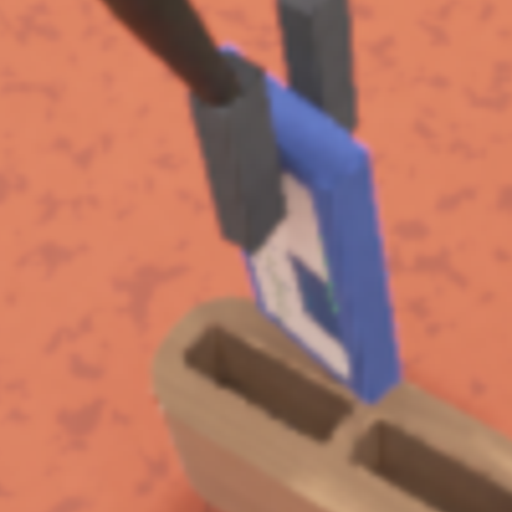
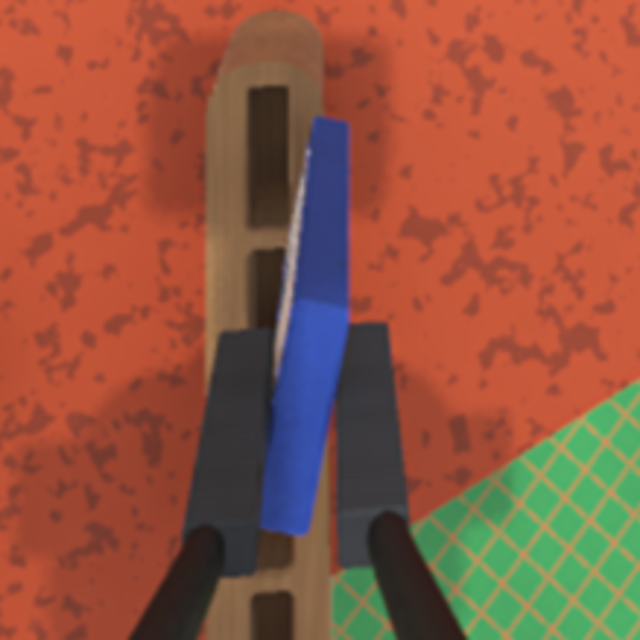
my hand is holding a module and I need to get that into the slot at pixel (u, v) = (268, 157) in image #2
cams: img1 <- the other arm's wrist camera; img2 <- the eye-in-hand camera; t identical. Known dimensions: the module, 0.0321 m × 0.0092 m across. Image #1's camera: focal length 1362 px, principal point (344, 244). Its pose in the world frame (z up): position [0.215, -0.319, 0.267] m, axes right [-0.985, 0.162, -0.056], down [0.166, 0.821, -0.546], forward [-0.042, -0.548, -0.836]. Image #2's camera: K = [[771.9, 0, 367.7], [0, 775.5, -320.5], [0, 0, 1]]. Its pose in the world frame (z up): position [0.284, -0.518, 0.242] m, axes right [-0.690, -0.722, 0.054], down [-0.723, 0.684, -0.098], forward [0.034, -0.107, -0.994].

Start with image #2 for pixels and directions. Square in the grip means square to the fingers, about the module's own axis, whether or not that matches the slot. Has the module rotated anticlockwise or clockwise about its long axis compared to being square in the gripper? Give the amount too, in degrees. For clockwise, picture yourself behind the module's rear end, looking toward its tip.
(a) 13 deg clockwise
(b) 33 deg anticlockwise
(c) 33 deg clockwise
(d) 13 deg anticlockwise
a
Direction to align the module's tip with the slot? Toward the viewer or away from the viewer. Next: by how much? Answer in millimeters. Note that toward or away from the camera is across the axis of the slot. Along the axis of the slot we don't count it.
Toward, 5.0 mm
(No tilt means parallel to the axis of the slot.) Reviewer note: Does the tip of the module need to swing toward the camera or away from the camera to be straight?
The tip needs to swing 2° toward the camera.
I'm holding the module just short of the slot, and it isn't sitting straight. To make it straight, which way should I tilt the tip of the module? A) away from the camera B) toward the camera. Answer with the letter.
B
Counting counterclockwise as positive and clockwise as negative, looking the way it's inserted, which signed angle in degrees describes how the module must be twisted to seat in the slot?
13°
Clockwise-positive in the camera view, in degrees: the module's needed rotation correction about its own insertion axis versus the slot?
-13°
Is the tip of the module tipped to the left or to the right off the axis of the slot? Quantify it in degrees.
Right, 2 deg
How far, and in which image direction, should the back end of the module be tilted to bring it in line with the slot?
2° to the right
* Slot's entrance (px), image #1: (266, 380)
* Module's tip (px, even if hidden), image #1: (329, 341)
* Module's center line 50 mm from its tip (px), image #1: (293, 190)
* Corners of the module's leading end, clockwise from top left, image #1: (261, 307), (289, 282), (400, 377), (371, 404)
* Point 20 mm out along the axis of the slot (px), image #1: (254, 328)
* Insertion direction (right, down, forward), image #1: [0.06, 0.55, 0.84]
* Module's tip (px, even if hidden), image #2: (318, 186)
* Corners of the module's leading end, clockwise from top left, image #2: (316, 117), (346, 123), (320, 256), (290, 249)
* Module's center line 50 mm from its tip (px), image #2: (307, 328)
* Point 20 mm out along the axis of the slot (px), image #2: (261, 204)
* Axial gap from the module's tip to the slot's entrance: 2.0 mm
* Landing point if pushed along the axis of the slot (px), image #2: (318, 181)
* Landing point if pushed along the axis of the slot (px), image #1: (329, 346)
